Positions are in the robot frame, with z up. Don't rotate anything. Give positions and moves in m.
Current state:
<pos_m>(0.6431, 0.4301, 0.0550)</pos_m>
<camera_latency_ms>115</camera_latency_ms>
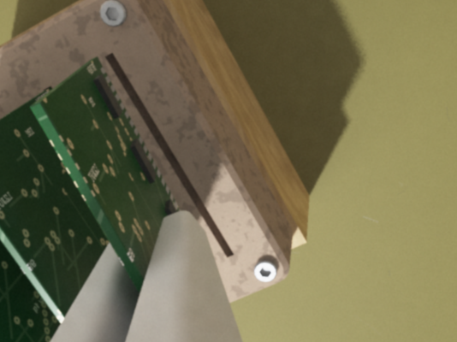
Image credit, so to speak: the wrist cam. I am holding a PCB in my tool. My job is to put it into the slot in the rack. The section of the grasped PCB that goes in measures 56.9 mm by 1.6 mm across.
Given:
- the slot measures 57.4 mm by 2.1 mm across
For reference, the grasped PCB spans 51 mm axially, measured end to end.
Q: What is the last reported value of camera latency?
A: 115 ms
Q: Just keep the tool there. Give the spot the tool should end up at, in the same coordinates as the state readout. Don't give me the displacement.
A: (0.6431, 0.4301, 0.0550)
